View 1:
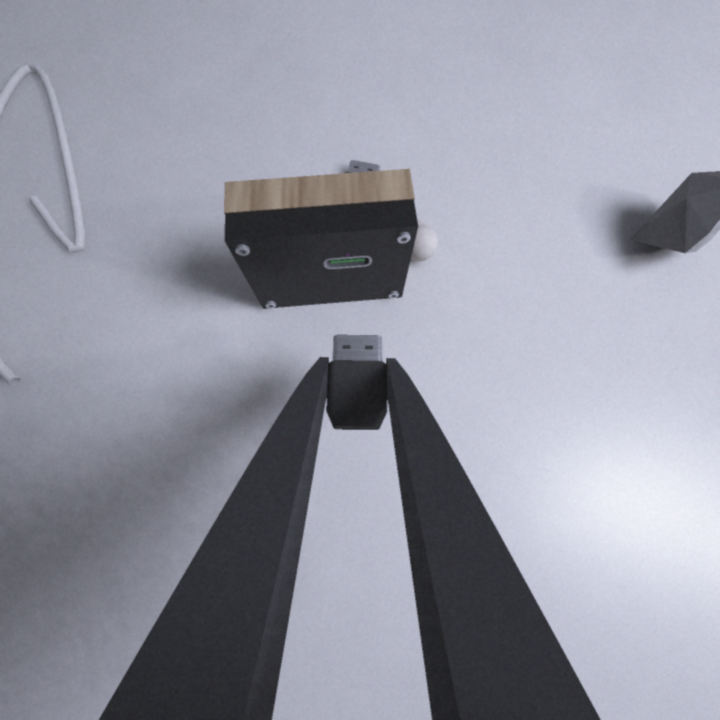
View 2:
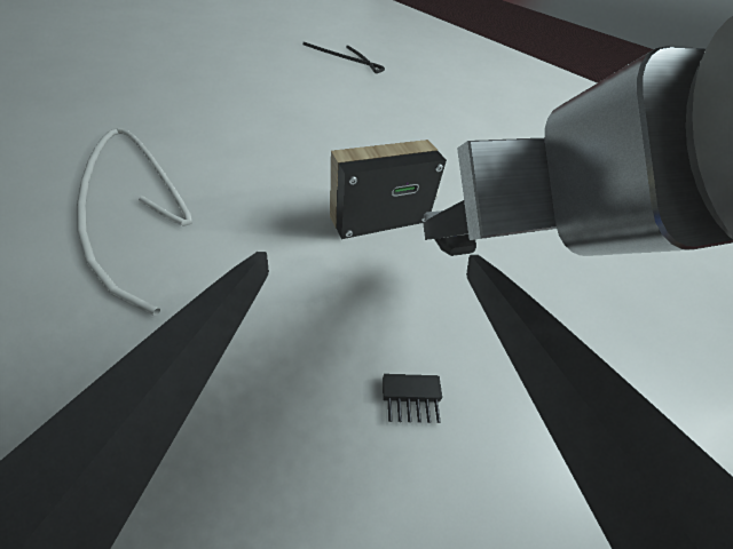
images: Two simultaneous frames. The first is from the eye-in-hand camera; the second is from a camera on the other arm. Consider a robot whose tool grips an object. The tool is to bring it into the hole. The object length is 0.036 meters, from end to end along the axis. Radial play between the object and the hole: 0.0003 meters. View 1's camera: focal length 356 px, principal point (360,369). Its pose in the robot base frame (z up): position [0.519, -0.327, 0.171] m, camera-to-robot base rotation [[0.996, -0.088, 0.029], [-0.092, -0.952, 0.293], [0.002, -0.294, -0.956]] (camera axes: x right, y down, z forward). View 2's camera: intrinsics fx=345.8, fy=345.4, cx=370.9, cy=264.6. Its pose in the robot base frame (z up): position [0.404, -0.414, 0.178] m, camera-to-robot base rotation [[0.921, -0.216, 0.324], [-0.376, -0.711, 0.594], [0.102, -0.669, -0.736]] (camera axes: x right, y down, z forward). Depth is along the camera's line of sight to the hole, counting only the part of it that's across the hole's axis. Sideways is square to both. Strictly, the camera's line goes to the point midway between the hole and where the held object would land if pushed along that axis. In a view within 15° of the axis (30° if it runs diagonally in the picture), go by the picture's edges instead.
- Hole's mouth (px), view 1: (347,262)
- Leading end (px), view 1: (357,337)
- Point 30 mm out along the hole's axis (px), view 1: (353,322)
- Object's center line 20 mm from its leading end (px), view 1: (357,385)
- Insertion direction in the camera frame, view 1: [-0.09, -0.95, 0.29]
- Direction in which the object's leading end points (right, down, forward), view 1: [0.01, -0.93, 0.36]
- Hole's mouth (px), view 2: (405,190)
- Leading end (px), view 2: (437,214)
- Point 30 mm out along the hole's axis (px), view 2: (424,215)
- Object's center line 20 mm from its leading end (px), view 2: (450,233)
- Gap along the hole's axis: 41 mm
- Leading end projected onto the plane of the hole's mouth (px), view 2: (409,178)
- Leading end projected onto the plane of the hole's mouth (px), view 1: (349,249)
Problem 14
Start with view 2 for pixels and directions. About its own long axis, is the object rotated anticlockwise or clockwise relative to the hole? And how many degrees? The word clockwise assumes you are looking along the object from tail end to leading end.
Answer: 0.9° clockwise
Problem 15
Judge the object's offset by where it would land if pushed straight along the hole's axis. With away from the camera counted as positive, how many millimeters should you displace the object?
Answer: 7 mm
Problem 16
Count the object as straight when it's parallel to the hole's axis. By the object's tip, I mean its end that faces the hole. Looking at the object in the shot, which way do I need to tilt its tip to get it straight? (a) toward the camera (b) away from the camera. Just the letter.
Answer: a
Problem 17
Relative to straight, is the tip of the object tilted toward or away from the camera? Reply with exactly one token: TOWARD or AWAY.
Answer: AWAY
